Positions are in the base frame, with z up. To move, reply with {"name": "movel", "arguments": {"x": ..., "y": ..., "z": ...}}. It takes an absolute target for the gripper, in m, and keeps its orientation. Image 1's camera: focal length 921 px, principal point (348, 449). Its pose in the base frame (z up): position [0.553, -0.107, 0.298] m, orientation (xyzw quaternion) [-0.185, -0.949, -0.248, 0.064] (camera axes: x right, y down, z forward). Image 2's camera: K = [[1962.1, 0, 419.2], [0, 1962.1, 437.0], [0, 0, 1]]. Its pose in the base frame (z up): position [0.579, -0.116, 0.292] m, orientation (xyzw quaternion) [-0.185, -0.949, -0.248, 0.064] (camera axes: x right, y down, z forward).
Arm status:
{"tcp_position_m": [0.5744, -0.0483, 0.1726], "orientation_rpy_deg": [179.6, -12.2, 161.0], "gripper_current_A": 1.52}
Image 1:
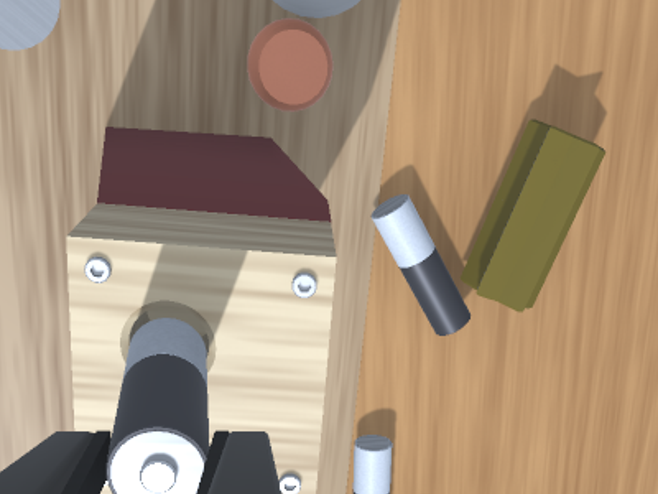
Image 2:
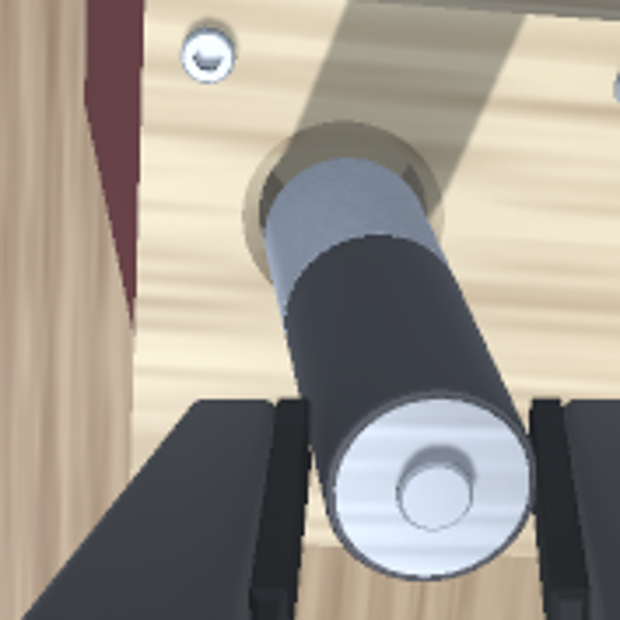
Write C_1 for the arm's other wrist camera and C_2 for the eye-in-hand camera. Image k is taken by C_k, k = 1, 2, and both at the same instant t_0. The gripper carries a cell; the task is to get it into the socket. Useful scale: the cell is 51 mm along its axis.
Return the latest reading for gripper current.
1.52 A

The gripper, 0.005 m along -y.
{"name": "movel", "arguments": {"x": 0.5744, "y": -0.0533, "z": 0.1726}}
